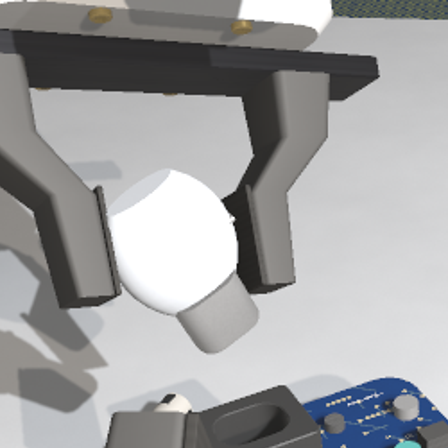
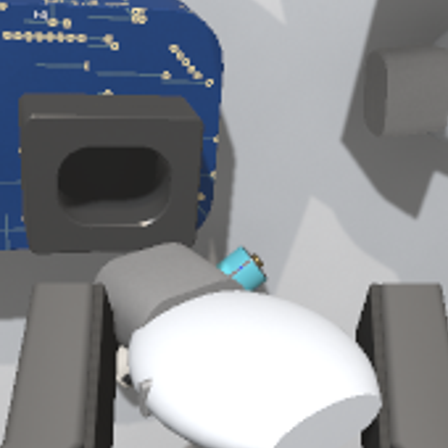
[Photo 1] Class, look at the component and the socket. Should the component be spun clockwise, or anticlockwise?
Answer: clockwise
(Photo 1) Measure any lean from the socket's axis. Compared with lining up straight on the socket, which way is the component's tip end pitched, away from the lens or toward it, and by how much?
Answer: Away from the lens, 6.7°
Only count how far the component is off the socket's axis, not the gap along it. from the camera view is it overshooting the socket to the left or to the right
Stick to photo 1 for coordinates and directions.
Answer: to the left
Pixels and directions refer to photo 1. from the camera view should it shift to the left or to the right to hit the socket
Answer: to the right
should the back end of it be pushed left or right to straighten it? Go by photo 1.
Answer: right
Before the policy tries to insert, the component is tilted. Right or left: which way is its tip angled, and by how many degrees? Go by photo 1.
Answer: Right, 18.7 degrees
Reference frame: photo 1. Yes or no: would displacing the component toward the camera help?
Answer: Yes
